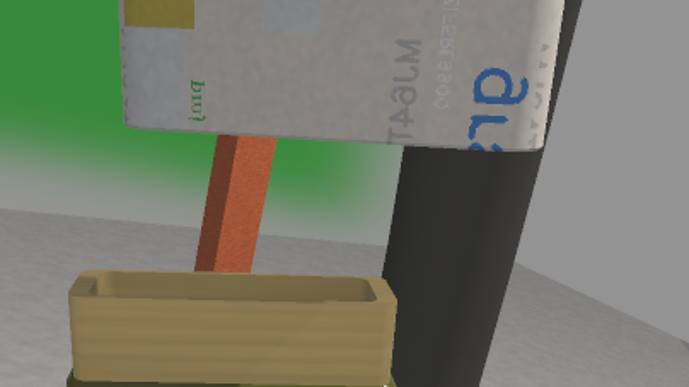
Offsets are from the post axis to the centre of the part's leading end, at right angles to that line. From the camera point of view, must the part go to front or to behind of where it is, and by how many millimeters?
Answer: To behind, 8.2 mm
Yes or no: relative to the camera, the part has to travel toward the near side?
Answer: No
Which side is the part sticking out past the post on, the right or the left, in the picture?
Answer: right
